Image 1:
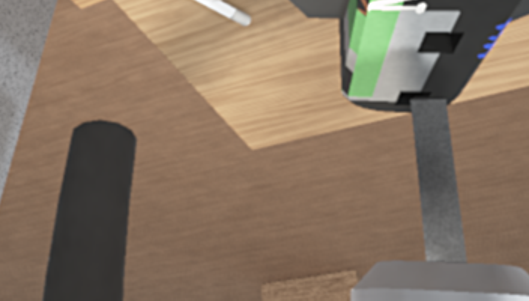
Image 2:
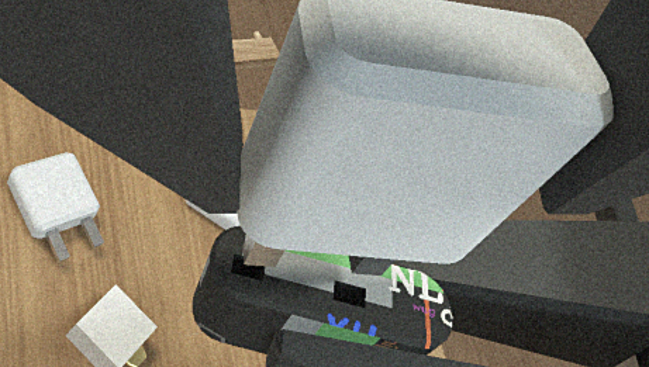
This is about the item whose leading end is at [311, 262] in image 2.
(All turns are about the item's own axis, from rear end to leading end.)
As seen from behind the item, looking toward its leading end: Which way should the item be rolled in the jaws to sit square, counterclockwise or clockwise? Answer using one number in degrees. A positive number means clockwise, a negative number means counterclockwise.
4.8
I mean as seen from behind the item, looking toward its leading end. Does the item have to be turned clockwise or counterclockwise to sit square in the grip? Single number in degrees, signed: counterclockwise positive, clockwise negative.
-4.8
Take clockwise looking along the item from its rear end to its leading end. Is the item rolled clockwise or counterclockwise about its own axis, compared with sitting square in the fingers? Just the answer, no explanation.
Counterclockwise
